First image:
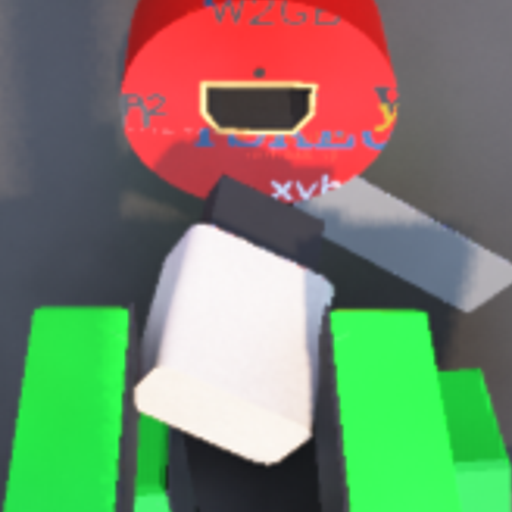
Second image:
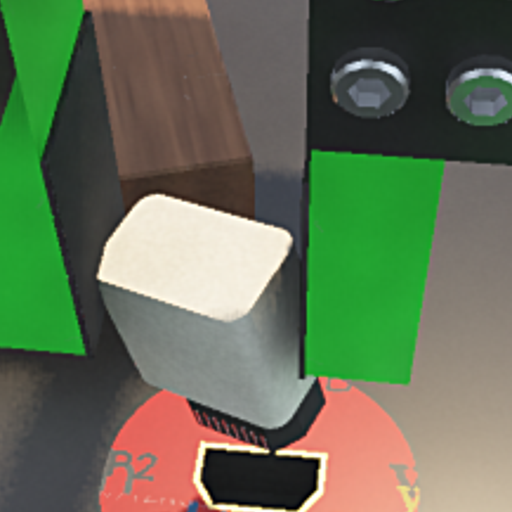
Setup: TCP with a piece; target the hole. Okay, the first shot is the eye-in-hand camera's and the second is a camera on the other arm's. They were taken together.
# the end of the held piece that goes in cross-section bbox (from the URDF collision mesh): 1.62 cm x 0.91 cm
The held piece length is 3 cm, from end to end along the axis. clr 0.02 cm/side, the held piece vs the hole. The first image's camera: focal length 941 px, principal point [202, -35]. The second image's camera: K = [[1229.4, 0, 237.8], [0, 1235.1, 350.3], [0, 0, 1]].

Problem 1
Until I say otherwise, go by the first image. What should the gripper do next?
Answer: Tilt the piece's back end 12° right and 4° to the near side, pivoting on its tip. Roll it 24° counterclockwise, as seen from its back end. Move the piece 3 mm to the near side. Then guide it straight in.
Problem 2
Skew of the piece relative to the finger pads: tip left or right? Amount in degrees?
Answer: right, 12°
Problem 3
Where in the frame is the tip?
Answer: [260, 212]
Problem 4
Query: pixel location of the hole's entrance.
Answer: [257, 108]
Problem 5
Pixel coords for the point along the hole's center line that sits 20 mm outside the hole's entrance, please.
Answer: [261, 205]
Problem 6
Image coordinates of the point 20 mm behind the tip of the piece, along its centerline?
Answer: [233, 339]
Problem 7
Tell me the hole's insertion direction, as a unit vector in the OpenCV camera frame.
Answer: [0.02, -0.56, 0.83]
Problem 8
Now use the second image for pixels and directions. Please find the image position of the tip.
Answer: [254, 411]
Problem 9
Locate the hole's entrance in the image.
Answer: [258, 479]
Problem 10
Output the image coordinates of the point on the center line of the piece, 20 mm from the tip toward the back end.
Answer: [213, 313]
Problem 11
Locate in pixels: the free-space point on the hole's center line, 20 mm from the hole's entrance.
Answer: [256, 388]
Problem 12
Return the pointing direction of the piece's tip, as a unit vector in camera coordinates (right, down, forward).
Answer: [0.24, 0.59, 0.77]
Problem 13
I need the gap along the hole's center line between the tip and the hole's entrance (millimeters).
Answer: 19 mm
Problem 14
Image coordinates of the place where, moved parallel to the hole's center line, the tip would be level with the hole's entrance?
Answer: [256, 496]
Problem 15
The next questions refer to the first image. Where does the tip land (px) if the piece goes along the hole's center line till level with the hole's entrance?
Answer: [257, 121]
